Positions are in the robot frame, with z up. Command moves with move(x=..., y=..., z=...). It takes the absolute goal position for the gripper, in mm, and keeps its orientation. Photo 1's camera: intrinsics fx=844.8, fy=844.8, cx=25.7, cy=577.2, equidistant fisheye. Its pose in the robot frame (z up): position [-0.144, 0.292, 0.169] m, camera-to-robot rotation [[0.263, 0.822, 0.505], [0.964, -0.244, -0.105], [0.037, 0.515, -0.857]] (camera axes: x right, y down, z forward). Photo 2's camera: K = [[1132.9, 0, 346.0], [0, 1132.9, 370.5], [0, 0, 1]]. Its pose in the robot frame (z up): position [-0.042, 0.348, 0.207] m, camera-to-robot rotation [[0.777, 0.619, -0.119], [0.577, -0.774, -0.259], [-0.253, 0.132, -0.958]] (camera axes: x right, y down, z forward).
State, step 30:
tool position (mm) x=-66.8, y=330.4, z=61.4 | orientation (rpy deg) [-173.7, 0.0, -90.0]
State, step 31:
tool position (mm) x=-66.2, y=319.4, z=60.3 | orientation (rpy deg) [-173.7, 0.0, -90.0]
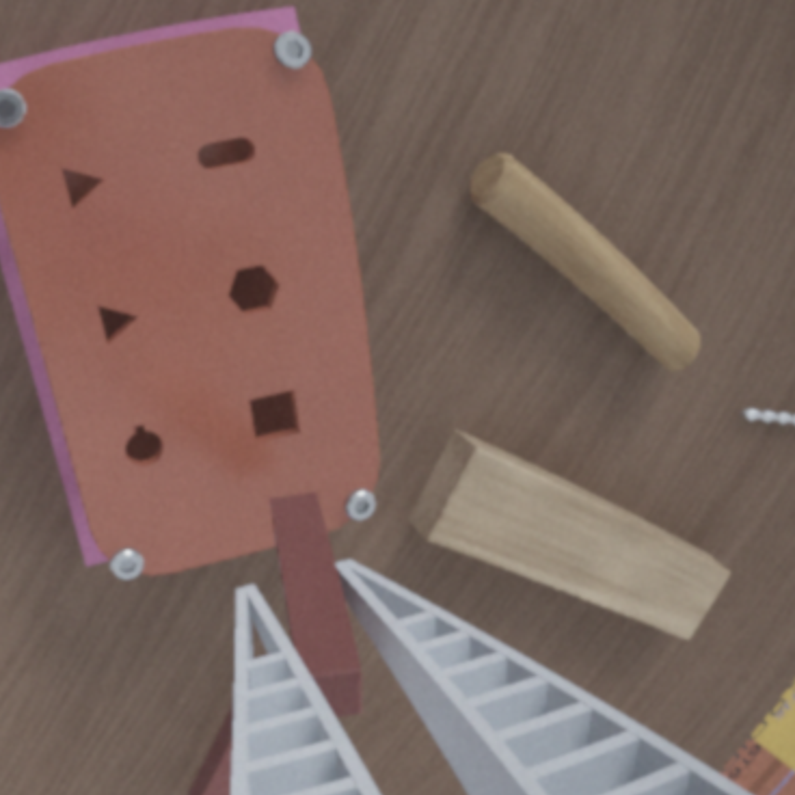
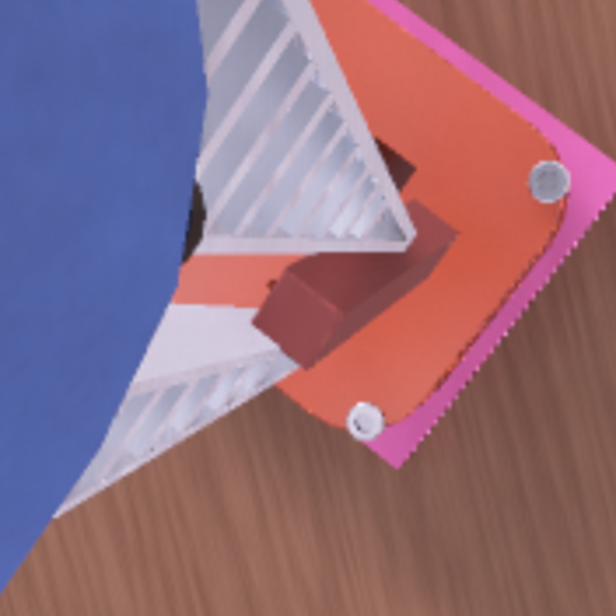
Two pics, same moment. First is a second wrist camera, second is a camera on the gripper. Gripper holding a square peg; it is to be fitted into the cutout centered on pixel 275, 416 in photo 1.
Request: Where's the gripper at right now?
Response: x=-66.2, y=319.4, z=60.3
